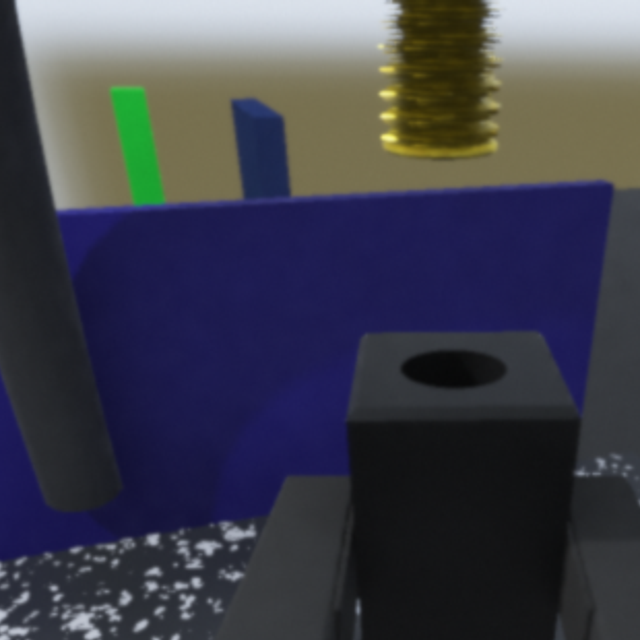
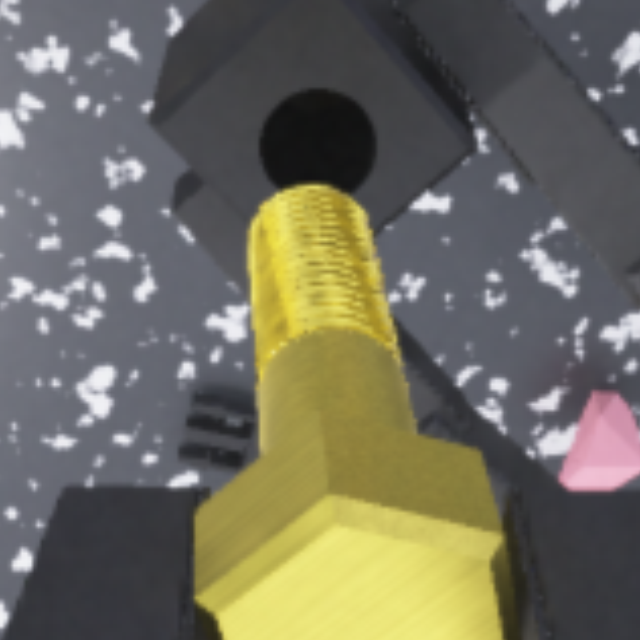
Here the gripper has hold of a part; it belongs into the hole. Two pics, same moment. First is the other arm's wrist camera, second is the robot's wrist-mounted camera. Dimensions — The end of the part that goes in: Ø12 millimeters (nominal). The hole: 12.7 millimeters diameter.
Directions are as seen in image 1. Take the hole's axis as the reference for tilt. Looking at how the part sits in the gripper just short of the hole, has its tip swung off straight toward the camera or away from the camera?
Its tip has swung 3° away from the camera.
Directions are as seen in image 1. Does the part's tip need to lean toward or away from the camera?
It needs to lean toward the camera.
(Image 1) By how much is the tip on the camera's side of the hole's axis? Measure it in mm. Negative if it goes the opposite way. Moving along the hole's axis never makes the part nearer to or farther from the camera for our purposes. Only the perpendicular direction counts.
0.4
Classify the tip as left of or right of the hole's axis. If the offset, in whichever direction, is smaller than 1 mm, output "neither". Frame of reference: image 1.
Left
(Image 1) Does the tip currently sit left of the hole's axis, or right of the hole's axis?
Left
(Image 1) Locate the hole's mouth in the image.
(453, 368)
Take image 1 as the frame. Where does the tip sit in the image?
(440, 149)
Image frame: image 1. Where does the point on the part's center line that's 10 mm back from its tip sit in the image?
(441, 30)
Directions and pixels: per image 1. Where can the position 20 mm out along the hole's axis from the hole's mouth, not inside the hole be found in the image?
(456, 184)
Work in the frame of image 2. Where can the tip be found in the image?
(311, 241)
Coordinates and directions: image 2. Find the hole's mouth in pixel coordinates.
(318, 148)
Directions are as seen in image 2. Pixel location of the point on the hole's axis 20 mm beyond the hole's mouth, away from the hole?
(322, 214)
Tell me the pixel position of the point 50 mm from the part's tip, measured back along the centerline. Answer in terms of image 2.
(353, 546)
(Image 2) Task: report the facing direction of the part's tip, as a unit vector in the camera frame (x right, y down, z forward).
[-0.07, -0.60, 0.80]
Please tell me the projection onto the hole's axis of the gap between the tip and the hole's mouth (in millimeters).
23.3 mm
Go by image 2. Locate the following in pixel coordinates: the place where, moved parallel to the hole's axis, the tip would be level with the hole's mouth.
(307, 160)
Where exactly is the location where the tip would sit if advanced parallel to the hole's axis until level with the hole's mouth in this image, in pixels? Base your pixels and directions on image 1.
(439, 369)
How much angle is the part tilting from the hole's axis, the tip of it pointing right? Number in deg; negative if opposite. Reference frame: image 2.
-2
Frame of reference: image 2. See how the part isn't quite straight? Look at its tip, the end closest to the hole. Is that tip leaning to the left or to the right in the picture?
Left
